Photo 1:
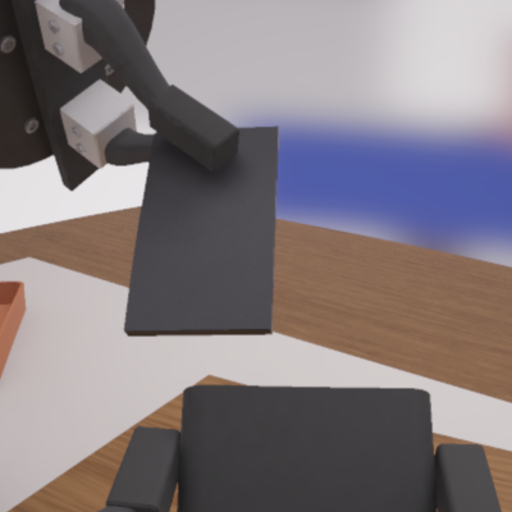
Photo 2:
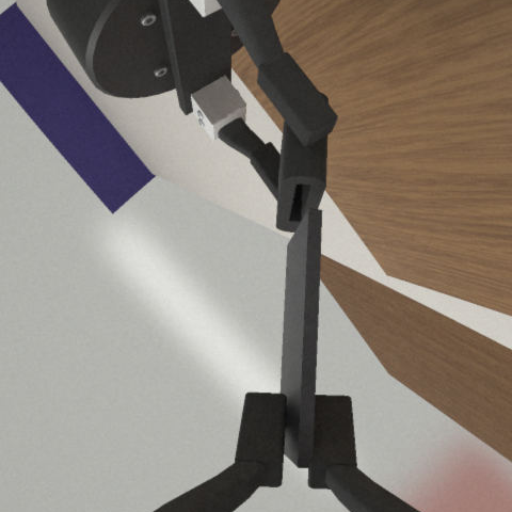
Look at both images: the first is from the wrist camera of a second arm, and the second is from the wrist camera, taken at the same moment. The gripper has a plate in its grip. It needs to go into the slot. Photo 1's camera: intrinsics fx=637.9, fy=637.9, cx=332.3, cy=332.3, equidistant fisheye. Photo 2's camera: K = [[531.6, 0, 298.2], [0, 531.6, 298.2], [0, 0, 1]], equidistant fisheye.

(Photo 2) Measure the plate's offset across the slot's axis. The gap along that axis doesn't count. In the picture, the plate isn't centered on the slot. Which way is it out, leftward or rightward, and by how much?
Rightward, 1.4 mm
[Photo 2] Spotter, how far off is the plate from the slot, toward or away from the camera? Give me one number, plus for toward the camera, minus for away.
+20.6 mm
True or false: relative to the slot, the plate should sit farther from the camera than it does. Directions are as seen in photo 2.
True
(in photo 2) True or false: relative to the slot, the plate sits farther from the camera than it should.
False
